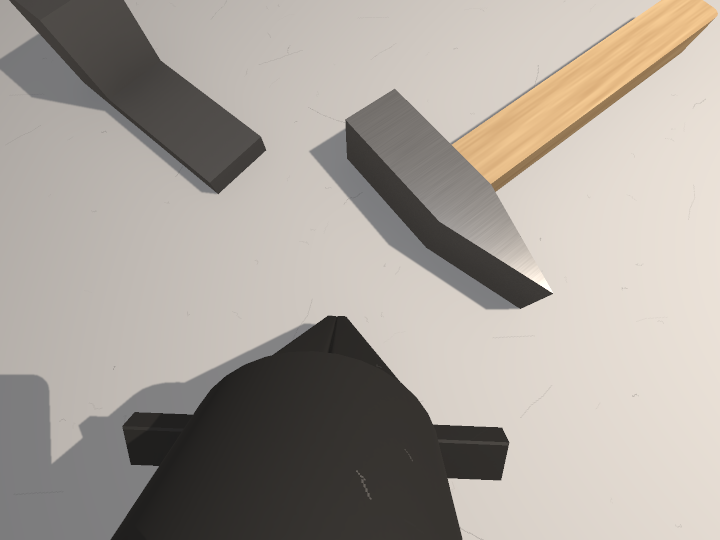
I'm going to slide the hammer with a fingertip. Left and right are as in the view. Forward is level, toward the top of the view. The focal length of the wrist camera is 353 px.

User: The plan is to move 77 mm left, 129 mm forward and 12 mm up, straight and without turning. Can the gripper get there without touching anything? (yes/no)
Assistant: yes

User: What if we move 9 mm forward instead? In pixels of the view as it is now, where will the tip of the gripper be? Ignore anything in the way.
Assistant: [337, 305]

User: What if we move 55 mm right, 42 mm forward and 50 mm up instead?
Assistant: [491, 180]
